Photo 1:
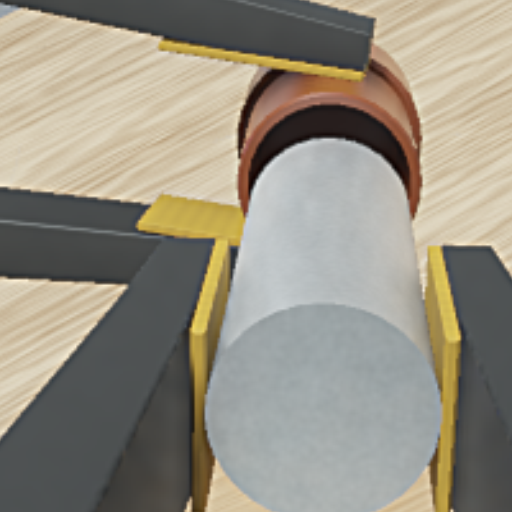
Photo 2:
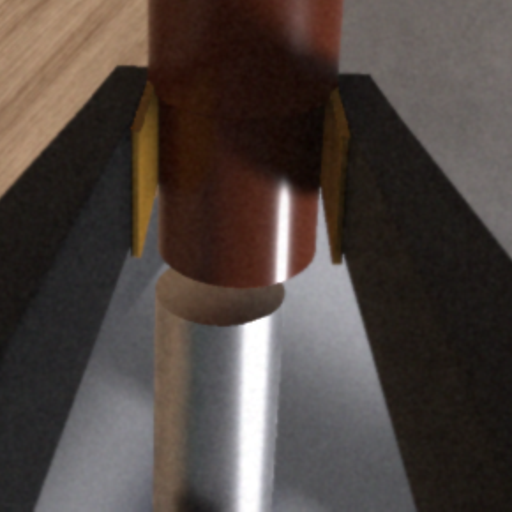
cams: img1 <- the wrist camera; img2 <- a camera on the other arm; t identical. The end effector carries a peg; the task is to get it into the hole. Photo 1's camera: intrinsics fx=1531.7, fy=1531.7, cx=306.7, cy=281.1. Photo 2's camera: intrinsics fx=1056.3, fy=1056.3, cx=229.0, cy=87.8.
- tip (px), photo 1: (328, 217)
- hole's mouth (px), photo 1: (329, 184)
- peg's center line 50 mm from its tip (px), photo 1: (324, 361)
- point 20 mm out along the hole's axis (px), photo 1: (329, 225)
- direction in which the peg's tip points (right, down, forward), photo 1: [0.02, -0.30, 0.95]
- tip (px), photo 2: (220, 289)
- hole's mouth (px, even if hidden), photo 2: (236, 246)
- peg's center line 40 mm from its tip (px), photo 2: (212, 498)
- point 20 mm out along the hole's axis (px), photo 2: (232, 359)
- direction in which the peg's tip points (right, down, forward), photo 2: [0.04, -0.93, -0.36]
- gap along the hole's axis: 7.6 mm
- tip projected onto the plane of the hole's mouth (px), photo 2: (221, 245)
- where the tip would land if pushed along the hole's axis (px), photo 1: (328, 202)

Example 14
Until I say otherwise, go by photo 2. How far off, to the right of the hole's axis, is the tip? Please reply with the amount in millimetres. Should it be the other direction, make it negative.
-2.3

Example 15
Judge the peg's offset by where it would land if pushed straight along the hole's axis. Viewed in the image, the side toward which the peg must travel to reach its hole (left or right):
Right
